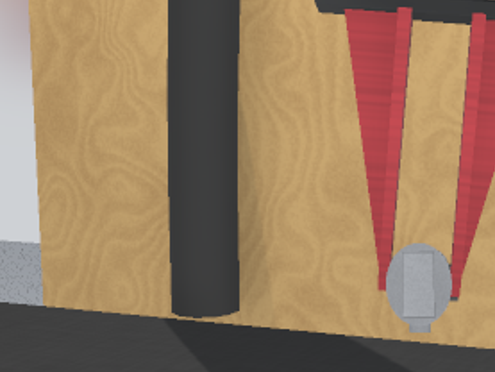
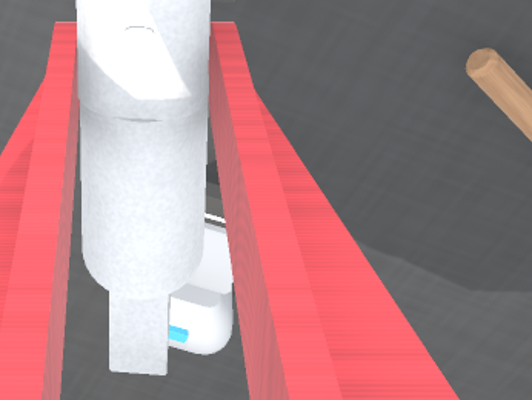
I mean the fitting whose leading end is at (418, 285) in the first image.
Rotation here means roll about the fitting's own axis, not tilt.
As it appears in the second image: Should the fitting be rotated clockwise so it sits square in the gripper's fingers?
no
